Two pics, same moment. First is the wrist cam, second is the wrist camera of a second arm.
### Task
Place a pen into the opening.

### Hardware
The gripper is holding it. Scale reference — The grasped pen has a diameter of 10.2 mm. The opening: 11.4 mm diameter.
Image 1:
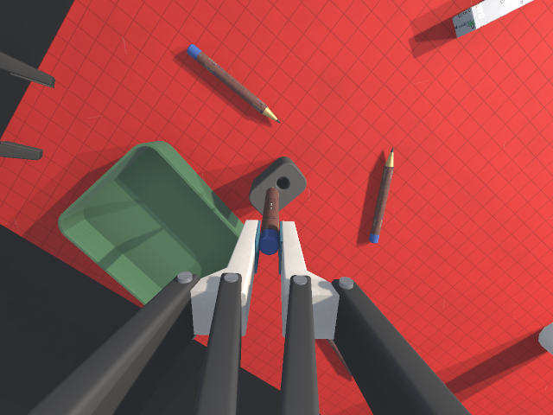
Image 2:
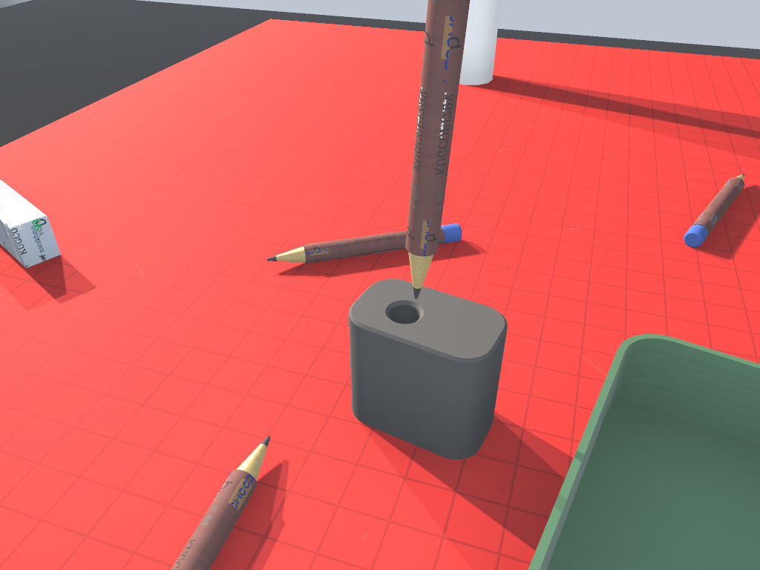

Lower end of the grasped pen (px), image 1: (272, 186)
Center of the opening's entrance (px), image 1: (282, 183)
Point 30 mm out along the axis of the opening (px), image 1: (284, 191)
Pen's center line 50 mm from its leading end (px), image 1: (271, 205)
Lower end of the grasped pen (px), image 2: (416, 298)
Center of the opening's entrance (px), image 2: (404, 311)
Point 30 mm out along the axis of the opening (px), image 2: (406, 239)
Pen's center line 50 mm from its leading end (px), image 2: (431, 159)
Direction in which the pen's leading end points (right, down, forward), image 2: [-0.05, 0.80, 0.60]
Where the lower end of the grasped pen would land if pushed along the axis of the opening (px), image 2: (414, 327)
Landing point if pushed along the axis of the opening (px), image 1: (272, 183)
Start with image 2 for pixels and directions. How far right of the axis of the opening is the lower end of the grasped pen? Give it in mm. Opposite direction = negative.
+4
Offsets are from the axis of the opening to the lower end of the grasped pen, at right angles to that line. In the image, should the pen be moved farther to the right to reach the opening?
No
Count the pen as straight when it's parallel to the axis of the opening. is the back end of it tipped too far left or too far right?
right
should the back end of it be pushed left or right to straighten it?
left
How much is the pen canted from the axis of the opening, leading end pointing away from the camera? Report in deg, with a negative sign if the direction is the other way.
+1
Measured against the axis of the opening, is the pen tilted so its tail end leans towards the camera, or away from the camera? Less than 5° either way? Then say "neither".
neither
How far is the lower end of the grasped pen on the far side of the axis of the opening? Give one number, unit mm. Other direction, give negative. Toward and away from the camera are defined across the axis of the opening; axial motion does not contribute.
-9
